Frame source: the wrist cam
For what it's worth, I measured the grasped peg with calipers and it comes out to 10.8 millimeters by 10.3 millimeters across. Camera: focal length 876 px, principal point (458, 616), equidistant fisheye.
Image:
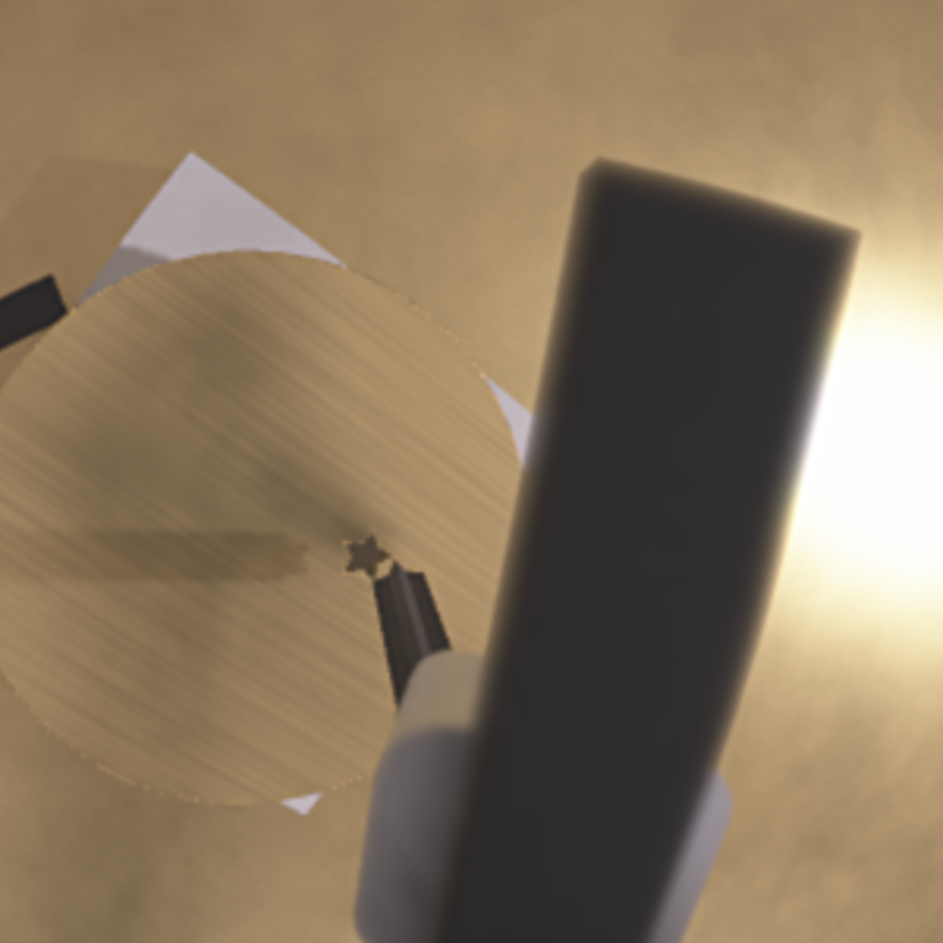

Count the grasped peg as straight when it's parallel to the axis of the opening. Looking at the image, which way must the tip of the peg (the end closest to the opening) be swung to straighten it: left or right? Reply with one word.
left
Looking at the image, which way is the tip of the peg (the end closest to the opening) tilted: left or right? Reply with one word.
right
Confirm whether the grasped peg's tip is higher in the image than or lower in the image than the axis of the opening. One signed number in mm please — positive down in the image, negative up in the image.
1.6
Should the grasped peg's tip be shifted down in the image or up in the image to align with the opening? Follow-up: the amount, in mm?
1.6 mm up
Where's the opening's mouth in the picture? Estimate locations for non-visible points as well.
(366, 557)
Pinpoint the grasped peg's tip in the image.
(398, 583)
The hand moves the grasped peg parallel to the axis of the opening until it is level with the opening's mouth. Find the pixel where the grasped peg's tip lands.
(385, 563)
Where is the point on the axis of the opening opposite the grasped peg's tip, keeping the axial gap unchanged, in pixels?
(378, 577)
